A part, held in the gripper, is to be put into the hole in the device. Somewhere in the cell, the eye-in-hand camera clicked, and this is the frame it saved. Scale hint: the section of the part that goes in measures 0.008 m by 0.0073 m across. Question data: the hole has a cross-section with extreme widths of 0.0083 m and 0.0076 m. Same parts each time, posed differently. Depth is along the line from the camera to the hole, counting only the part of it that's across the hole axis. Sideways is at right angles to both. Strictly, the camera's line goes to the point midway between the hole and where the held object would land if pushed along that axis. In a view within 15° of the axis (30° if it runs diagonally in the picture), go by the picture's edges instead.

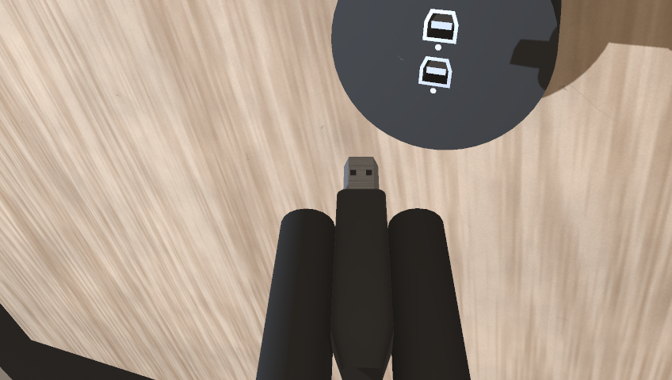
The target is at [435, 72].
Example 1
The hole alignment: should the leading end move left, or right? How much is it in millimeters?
Right, 4.1 mm
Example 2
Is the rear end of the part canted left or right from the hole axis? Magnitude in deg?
Right, 21°
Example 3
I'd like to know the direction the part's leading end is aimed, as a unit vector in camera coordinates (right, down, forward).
[0.04, -0.69, 0.72]

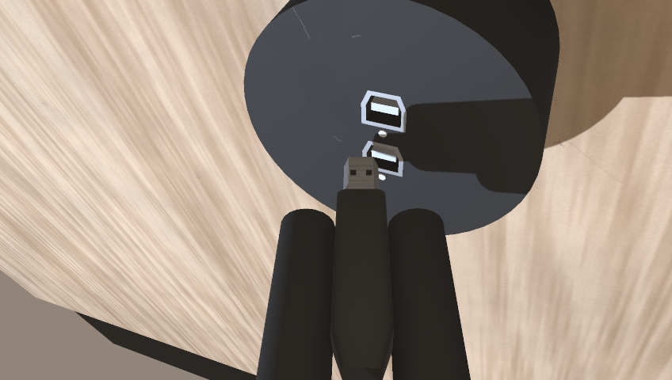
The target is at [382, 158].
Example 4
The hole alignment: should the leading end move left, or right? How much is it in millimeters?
Right, 3.7 mm
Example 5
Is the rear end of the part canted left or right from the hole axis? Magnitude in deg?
Right, 17°
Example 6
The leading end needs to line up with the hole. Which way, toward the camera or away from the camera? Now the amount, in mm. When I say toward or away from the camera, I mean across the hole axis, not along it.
Away, 2.0 mm
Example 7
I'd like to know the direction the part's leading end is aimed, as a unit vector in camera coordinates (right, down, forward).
[0.04, -0.69, 0.72]

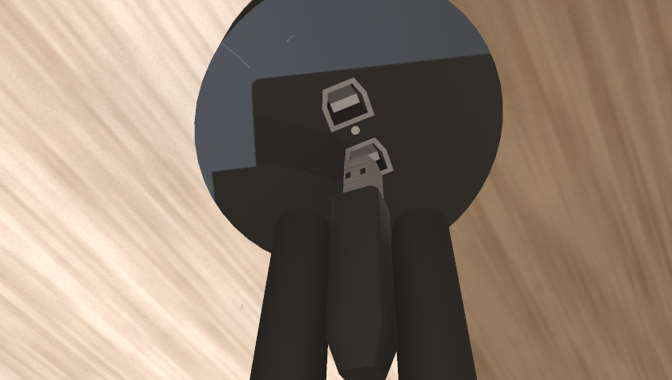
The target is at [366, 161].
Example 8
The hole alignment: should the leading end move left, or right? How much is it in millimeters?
Right, 1.9 mm
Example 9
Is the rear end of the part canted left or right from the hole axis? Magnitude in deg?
Left, 16°
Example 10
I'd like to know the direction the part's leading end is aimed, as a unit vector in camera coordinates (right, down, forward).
[0.04, -0.69, 0.72]

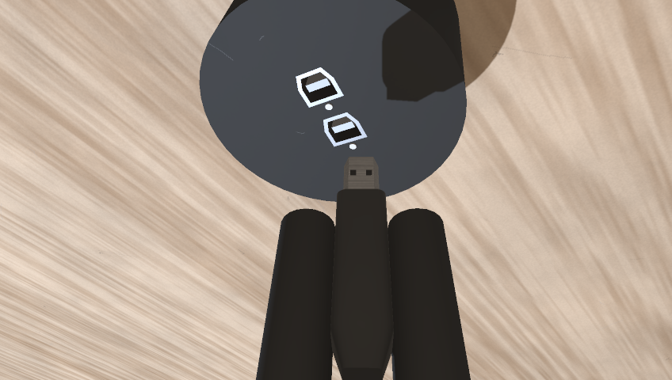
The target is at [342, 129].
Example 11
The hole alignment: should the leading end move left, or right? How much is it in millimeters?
Left, 6.2 mm
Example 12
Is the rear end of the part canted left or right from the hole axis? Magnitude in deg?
Right, 5°
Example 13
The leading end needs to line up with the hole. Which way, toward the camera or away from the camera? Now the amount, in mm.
Away, 8.0 mm
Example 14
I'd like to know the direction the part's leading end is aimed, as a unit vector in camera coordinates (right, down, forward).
[0.04, -0.69, 0.72]

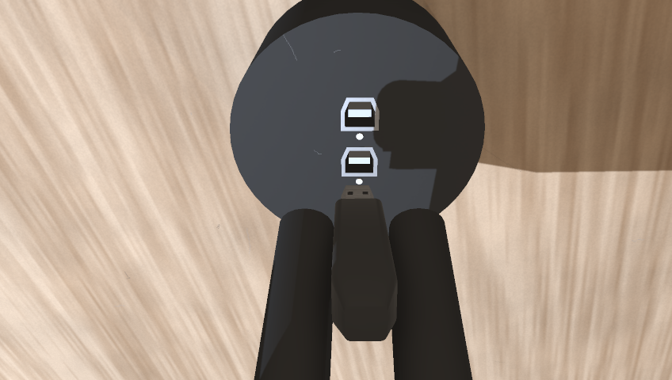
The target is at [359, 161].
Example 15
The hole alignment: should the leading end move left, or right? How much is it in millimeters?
Right, 0.8 mm
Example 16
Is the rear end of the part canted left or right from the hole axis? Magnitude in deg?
Right, 1°
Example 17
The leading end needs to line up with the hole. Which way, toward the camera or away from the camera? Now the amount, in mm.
Away, 3.6 mm
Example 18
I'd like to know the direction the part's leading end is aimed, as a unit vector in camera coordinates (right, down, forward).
[0.02, -0.34, 0.94]
